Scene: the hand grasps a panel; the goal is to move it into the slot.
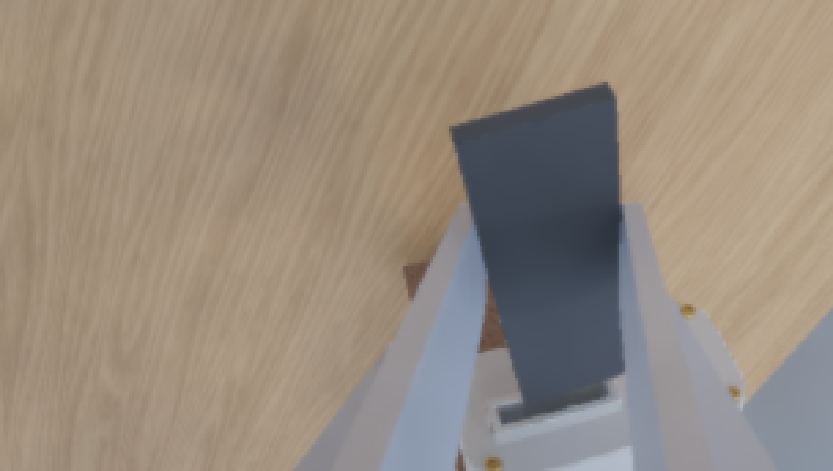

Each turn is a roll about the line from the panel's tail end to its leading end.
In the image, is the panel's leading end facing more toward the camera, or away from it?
away
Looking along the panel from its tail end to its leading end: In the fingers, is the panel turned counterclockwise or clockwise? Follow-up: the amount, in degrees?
counterclockwise, 18.9°
